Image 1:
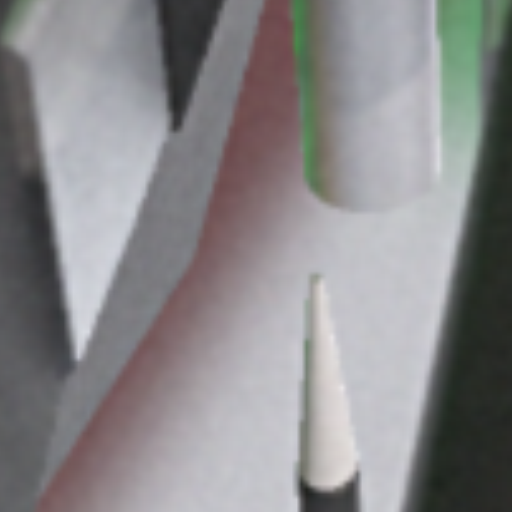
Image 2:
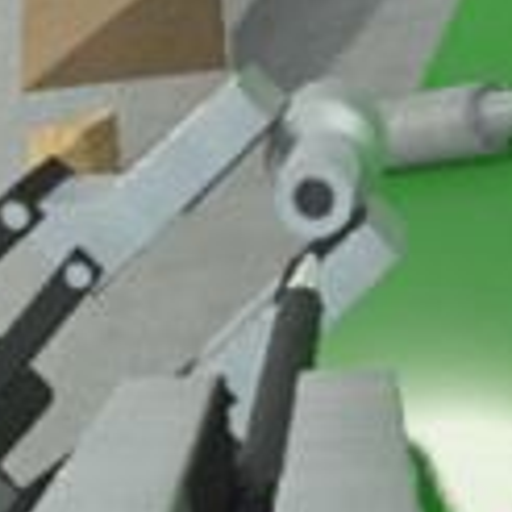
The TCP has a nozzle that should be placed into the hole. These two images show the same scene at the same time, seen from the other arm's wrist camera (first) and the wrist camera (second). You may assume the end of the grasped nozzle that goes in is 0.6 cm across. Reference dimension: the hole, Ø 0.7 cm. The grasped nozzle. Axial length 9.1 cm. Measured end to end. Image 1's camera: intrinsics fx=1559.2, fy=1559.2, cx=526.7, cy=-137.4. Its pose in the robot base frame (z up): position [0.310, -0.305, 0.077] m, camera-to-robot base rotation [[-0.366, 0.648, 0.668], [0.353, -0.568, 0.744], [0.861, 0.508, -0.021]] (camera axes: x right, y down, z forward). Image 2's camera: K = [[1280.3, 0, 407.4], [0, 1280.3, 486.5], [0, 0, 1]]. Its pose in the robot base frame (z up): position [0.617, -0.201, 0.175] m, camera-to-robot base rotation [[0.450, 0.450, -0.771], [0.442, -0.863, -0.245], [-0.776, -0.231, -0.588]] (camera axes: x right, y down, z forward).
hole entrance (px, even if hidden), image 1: (372, 167)
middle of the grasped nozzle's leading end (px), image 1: (315, 278)
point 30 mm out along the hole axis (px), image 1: (384, 399)
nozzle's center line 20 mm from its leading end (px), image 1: (325, 429)
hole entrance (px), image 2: (313, 198)
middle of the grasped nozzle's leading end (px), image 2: (311, 256)
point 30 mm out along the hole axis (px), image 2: (299, 247)
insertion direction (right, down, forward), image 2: [0.00, -0.43, 0.90]
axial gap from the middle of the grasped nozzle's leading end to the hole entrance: 9.0 mm
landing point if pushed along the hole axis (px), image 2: (315, 242)
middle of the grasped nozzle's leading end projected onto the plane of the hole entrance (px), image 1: (309, 202)

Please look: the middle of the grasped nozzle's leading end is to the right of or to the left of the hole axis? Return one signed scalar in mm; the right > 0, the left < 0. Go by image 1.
-5.9

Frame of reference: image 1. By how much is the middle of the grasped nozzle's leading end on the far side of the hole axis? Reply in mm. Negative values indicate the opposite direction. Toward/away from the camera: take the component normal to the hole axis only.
-4.0

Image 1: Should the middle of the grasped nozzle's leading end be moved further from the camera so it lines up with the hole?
yes

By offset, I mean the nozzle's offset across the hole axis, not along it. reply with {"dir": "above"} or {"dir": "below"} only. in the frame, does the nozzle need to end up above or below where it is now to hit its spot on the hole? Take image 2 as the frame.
{"dir": "above"}

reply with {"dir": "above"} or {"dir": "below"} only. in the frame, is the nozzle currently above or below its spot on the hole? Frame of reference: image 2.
{"dir": "below"}
